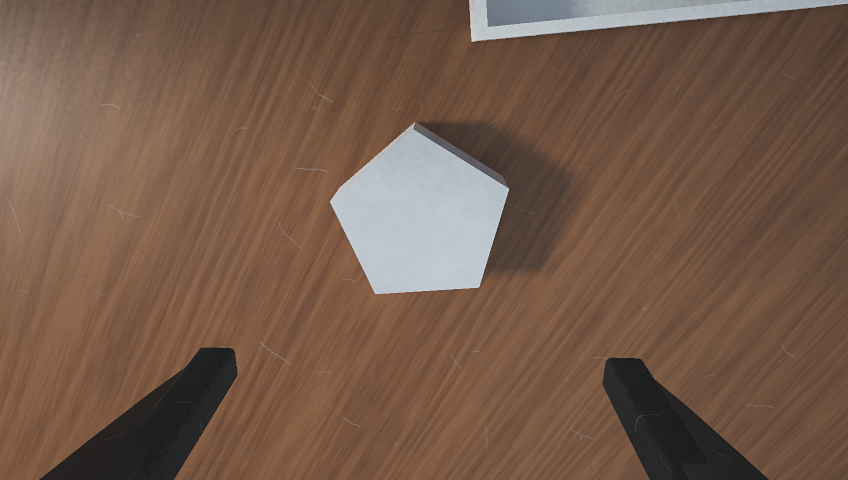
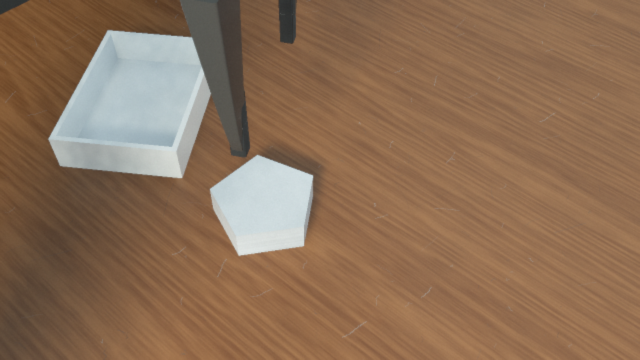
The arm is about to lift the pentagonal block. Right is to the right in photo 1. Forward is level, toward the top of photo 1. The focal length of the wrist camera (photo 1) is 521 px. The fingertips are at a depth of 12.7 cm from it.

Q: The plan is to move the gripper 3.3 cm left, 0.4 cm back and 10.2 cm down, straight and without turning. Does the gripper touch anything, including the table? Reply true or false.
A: true

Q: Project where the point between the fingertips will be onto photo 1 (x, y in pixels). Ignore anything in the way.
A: (350, 239)

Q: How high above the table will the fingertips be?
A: 1.5 cm
